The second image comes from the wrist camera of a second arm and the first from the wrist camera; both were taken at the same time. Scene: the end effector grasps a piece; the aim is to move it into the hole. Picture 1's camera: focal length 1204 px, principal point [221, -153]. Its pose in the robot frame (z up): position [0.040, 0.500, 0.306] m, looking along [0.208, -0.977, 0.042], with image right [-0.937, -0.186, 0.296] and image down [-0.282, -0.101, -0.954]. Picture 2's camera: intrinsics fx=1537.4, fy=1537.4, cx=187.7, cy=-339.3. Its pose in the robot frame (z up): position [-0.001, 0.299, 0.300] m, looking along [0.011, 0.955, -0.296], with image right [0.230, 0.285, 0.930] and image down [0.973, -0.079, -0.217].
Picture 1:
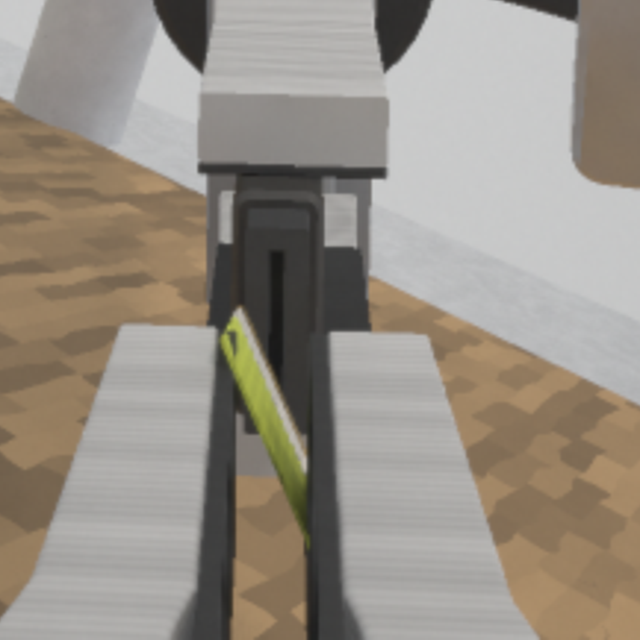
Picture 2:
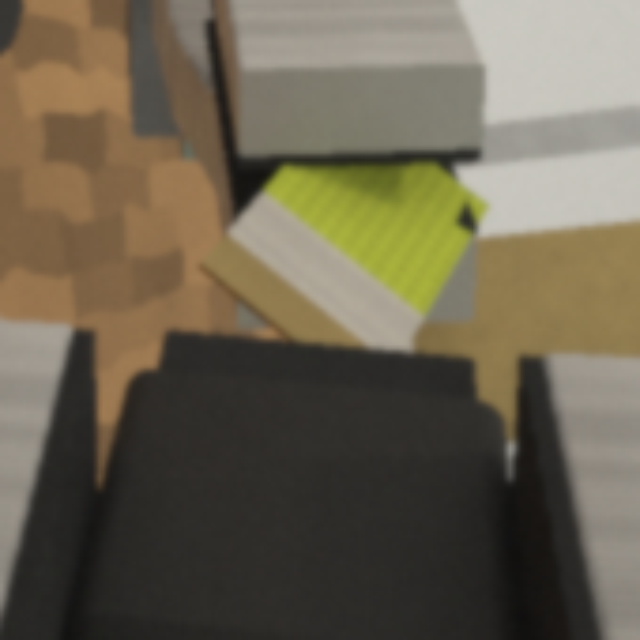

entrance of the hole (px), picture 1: [276, 332]
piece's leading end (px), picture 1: [274, 383]
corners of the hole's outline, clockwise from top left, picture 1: [270, 252], [284, 253], [281, 411], [267, 410]
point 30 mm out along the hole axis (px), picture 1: [270, 540]
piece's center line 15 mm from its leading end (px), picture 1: [269, 413]
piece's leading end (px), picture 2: [283, 334]
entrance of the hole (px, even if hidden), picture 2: [317, 383]
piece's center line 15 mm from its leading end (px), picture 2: [365, 220]
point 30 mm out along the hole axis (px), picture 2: [338, 135]
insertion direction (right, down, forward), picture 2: [-0.14, 0.22, -0.97]
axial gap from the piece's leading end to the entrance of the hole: 4.5 mm
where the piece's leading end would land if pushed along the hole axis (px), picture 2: [278, 380]
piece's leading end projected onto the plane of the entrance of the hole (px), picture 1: [275, 358]
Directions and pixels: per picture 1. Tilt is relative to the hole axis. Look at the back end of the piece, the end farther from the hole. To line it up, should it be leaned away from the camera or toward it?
Away
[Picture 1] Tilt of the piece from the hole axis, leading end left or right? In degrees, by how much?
1° right
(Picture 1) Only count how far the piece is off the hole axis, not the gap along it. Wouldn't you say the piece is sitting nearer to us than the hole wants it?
No
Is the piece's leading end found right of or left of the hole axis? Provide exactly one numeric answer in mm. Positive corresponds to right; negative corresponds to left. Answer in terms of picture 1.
0.0
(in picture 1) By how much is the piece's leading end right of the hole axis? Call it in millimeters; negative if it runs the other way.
0.0
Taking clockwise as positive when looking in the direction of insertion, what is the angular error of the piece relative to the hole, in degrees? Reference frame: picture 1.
-26°
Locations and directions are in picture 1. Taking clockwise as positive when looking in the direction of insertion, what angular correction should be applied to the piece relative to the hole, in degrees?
26°
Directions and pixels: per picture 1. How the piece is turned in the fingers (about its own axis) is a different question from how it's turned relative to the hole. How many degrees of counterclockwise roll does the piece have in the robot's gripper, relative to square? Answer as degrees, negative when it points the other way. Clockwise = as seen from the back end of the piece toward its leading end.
26
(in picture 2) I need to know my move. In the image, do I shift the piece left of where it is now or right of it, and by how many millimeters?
Right of it, 2.4 mm
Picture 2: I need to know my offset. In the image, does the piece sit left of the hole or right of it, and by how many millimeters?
Left of it, 2.4 mm
